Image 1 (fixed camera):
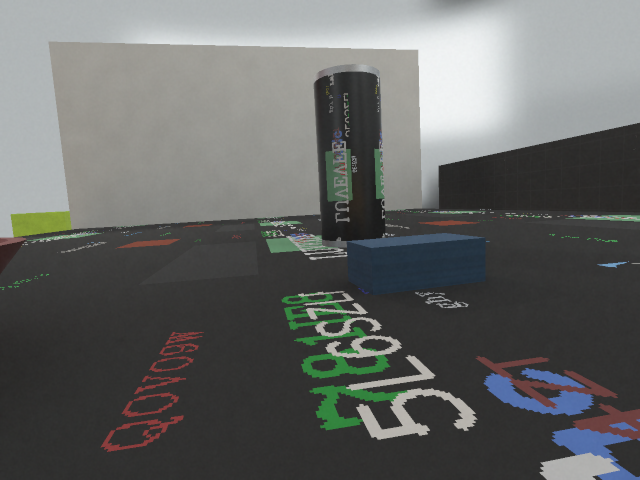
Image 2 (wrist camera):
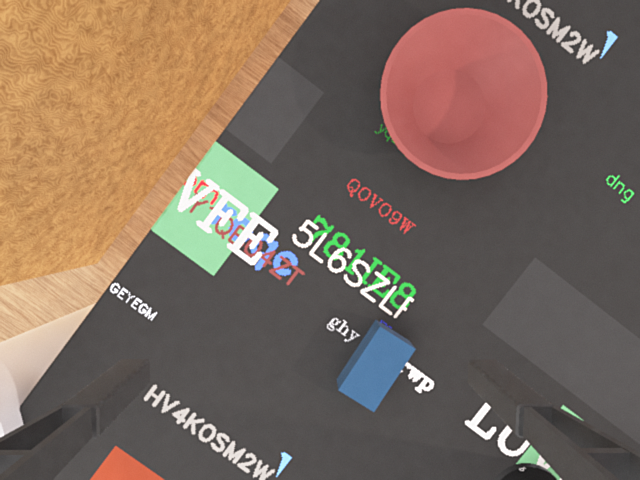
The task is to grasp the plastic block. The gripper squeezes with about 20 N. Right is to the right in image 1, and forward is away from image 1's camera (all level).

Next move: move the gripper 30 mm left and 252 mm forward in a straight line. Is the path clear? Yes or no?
Yes
